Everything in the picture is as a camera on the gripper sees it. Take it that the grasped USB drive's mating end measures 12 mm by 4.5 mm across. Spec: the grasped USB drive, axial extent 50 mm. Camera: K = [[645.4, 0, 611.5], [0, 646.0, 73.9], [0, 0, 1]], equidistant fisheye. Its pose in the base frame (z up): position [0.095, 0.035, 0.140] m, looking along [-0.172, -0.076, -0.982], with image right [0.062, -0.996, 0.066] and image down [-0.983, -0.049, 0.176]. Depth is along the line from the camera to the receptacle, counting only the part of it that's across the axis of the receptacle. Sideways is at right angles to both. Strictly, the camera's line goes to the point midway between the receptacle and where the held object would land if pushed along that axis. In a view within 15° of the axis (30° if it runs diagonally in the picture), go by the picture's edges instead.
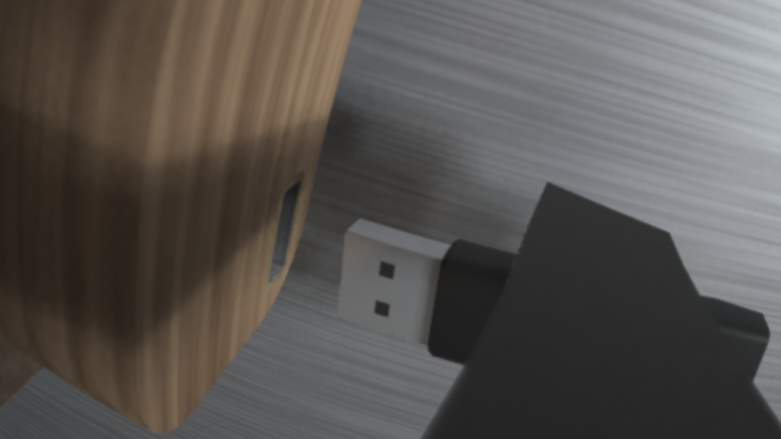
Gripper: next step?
Tilt the grasped USB drive's rear end 3 degrees down in the image and 8 degrees away from the camera, pivoting on its leading end. Move the grasped USB drive 1.1 mm up in the image and 2.2 mm towards the camera. Then slide it straight in.
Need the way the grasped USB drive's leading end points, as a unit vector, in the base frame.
[0.18, 0.98, -0.09]
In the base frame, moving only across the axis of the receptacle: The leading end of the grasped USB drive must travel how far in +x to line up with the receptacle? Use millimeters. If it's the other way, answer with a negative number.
2.0
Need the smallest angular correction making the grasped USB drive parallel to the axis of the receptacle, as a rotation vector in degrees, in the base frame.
[5, -1, -7]
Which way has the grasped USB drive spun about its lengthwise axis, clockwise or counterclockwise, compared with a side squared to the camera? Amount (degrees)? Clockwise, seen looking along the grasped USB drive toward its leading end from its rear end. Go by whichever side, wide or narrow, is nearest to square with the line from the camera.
Counterclockwise, 30 degrees
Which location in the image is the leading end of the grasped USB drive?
(346, 267)
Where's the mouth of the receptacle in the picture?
(283, 232)
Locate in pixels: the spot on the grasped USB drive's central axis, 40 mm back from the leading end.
(672, 351)
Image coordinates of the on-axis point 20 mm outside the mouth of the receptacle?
(439, 291)
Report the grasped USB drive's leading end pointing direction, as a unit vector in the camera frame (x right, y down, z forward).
[-0.97, -0.24, -0.02]
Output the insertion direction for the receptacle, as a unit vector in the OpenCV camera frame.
[-0.93, -0.33, -0.12]
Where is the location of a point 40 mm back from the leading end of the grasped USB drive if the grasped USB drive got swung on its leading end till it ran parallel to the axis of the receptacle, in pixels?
(657, 365)
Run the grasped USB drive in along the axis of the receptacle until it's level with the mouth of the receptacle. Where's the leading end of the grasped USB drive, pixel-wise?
(284, 242)
